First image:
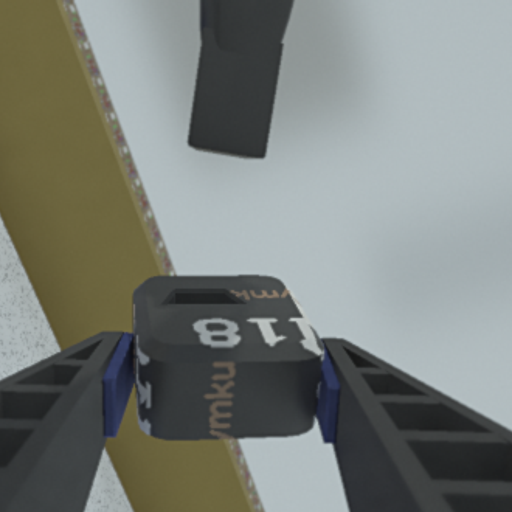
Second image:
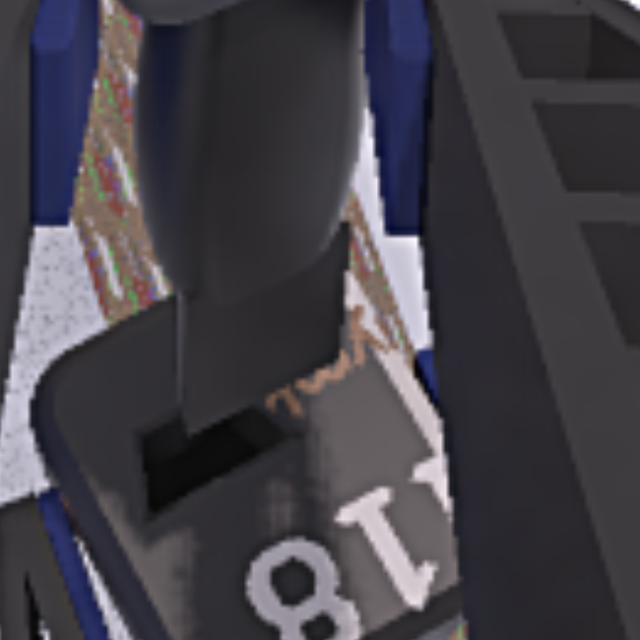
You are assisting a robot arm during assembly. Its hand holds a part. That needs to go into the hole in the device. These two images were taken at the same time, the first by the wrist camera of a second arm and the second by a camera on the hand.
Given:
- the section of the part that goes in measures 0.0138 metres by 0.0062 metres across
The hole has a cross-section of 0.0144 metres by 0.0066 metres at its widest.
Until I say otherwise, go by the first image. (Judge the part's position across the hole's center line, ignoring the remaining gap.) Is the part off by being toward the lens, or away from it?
Toward the lens, 1.4 mm.
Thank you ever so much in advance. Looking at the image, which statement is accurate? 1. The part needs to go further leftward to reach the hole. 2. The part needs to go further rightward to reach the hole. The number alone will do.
1
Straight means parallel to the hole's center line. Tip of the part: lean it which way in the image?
Right
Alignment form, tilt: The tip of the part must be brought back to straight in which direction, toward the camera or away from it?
The tip must be brought back 16° away from the camera.
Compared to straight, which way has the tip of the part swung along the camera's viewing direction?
Toward the camera
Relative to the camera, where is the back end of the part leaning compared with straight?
Away from the camera
